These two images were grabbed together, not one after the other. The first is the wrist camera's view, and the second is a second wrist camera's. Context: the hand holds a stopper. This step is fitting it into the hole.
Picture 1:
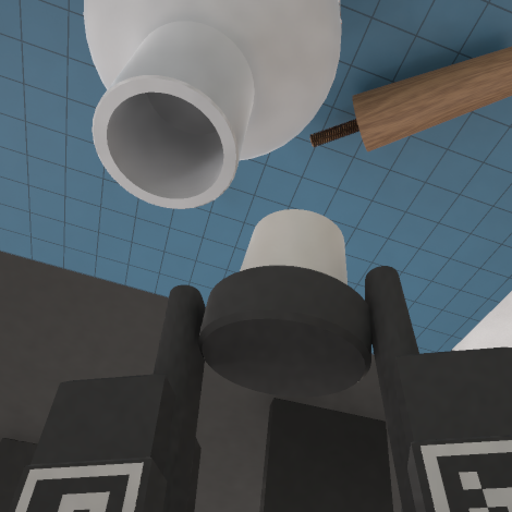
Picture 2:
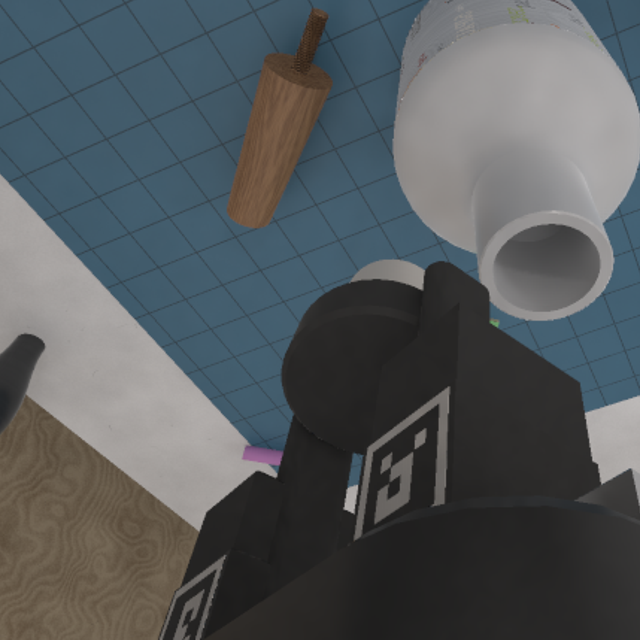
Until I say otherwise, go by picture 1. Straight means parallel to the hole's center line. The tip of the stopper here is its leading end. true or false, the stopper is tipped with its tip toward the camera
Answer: true
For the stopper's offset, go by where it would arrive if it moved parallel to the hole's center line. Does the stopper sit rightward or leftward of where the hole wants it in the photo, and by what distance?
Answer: Rightward, 30.2 mm
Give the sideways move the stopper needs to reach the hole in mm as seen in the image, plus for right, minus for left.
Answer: -30.2 mm
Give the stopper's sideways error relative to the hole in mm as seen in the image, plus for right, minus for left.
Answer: +30.2 mm
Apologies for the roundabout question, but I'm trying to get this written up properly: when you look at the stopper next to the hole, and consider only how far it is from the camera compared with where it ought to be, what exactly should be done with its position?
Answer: Move it closer to the camera
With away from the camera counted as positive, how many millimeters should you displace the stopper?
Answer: -11.0 mm
